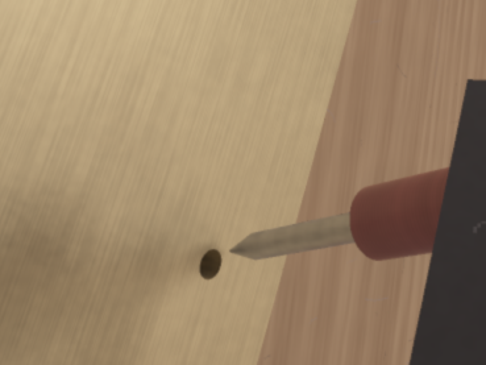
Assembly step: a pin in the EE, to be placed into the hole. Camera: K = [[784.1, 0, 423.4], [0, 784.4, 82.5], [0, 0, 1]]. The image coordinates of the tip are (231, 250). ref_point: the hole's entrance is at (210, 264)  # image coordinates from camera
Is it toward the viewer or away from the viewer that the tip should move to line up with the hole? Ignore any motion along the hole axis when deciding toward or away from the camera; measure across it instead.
Toward
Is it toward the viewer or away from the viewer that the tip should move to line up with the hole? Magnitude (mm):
1.7 mm toward
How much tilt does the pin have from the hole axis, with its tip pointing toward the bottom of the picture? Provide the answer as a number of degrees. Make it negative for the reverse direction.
+14
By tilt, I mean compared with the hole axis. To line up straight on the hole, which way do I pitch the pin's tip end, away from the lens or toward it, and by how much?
Toward the lens, 15°
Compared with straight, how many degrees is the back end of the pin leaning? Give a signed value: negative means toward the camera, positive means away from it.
-15°
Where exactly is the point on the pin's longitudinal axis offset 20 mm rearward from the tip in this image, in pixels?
(337, 230)
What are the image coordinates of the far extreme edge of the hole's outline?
(220, 266)
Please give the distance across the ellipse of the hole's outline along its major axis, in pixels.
32
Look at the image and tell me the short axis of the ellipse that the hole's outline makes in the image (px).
21
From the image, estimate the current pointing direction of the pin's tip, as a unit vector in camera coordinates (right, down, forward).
[-0.75, 0.25, 0.61]
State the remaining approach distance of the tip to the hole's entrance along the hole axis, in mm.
1.1 mm
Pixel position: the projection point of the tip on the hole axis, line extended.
(217, 265)
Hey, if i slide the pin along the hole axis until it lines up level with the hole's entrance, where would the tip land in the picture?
(224, 249)
